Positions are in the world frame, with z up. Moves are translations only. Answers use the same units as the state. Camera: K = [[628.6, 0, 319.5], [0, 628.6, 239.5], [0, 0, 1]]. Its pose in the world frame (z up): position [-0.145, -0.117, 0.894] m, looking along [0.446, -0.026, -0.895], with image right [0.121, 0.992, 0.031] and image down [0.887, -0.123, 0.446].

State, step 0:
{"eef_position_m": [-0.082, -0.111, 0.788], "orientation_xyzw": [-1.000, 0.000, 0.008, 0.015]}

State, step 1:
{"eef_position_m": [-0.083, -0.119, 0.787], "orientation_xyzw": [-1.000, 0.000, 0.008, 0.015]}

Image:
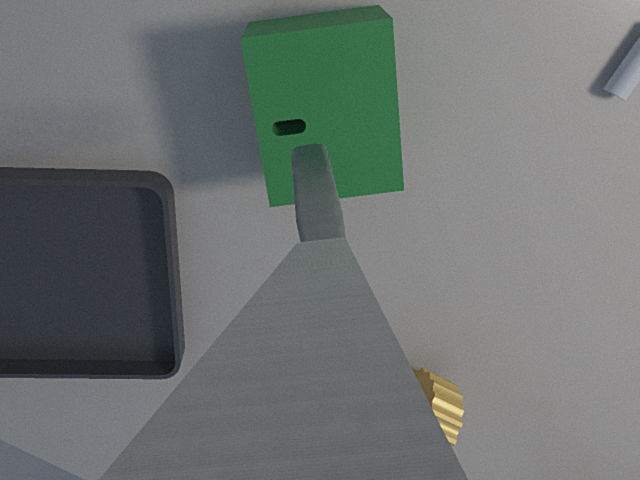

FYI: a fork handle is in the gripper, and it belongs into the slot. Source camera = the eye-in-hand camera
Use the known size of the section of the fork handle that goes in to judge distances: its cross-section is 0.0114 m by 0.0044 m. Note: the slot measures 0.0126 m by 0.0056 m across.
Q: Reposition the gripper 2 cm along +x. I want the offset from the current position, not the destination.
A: [0.020, 0.000, 0.000]
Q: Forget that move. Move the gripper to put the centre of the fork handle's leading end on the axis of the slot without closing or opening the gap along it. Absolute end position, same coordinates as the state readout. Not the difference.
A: [-0.082, -0.126, 0.787]
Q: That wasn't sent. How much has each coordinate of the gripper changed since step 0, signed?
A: [-0.001, -0.008, -0.001]
